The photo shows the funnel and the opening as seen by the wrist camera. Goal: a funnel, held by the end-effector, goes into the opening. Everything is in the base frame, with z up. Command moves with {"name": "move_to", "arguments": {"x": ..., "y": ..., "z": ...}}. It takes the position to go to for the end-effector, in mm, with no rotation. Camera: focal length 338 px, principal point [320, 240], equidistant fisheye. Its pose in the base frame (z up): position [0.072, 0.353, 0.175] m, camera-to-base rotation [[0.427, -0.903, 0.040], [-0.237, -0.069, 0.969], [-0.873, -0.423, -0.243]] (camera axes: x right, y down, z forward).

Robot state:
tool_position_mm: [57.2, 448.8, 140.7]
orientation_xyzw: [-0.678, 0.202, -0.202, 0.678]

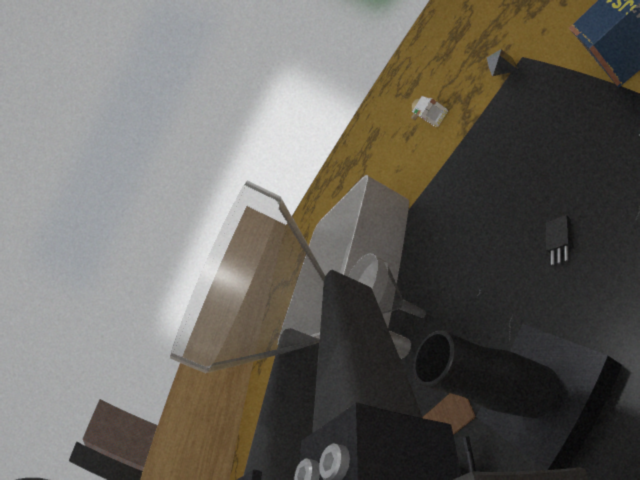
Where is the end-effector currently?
[57.2, 448.8, 140.7]
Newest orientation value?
[-0.678, 0.202, -0.202, 0.678]
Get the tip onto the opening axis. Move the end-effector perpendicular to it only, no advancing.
{"name": "move_to", "arguments": {"x": 57.8, "y": 445.9, "z": 140.7}}
